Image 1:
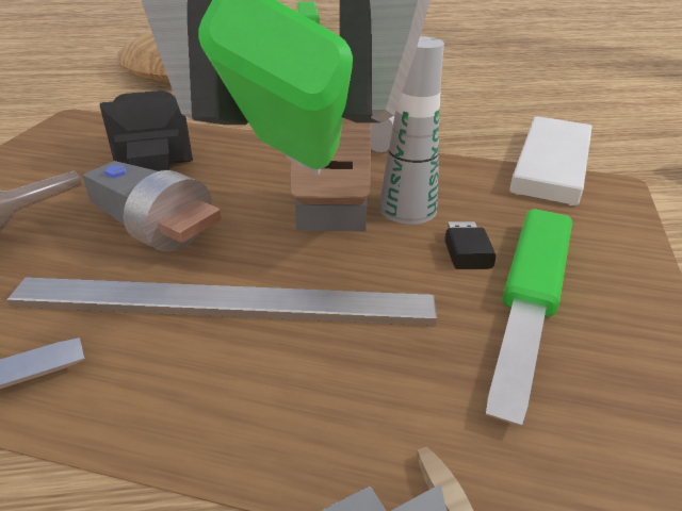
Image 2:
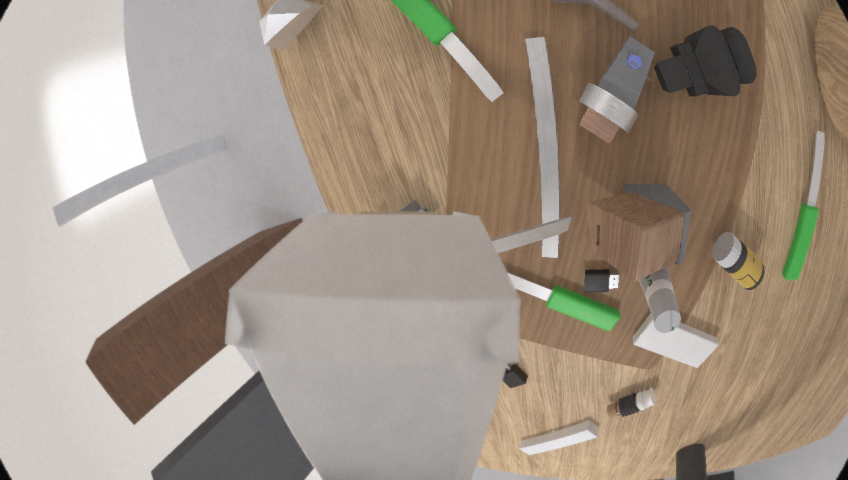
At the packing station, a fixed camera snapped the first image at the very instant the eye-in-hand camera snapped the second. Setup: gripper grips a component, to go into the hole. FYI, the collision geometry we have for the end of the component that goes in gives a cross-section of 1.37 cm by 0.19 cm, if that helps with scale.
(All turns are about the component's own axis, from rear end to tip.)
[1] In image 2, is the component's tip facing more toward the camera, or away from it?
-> away
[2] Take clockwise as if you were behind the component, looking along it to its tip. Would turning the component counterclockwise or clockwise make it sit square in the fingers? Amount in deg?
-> 27° counterclockwise
